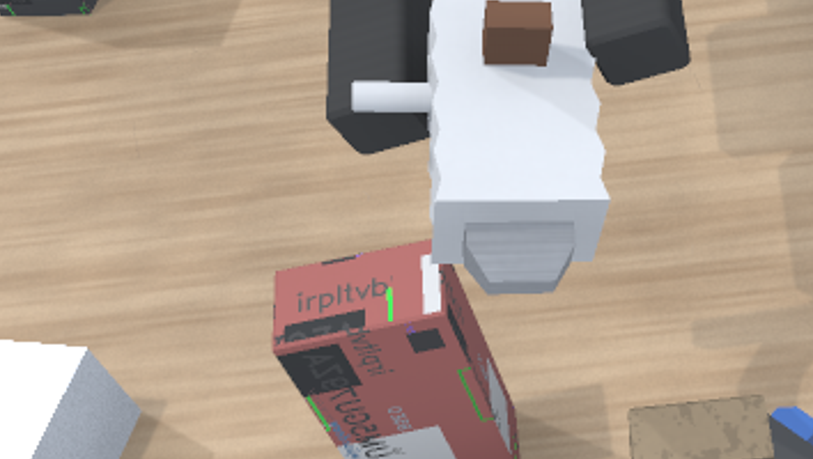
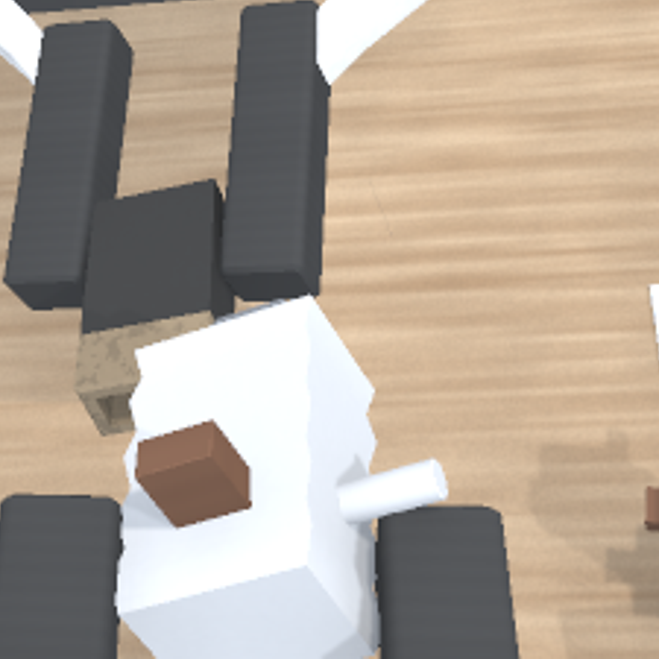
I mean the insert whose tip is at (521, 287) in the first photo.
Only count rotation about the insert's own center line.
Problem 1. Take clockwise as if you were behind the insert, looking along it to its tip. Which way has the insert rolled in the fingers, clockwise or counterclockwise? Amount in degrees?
26.9° counterclockwise

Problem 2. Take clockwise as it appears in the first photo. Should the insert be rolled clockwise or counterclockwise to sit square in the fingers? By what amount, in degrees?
26.9° counterclockwise

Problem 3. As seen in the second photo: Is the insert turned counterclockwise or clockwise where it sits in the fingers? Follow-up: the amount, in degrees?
26.9° counterclockwise

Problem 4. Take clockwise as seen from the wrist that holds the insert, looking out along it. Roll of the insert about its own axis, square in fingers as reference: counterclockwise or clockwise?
counterclockwise
